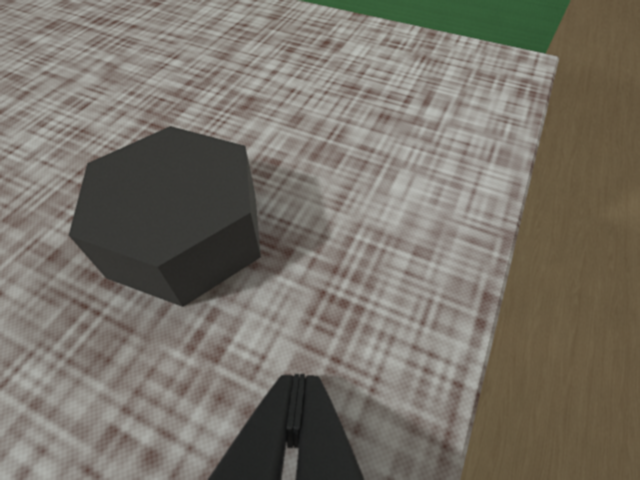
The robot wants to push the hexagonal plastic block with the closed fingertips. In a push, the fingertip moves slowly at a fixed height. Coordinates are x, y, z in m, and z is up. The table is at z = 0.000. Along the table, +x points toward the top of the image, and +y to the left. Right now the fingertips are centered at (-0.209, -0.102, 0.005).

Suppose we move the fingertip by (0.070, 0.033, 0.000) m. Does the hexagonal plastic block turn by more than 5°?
Yes.
